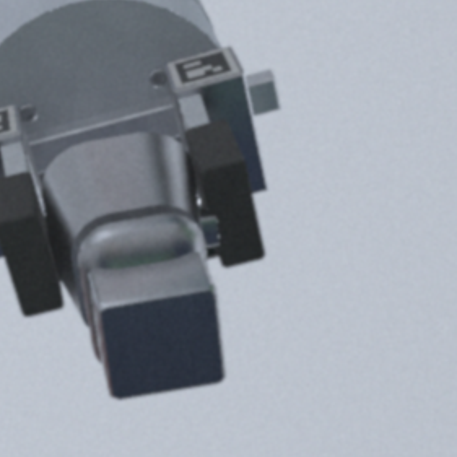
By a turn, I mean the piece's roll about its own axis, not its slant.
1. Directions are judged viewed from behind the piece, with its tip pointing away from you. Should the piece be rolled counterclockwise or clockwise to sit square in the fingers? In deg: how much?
clockwise, 6°

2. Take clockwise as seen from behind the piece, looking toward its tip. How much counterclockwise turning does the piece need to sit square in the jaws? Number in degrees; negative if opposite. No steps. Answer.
-6

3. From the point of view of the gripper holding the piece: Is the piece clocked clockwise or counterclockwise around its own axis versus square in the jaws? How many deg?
counterclockwise, 6°
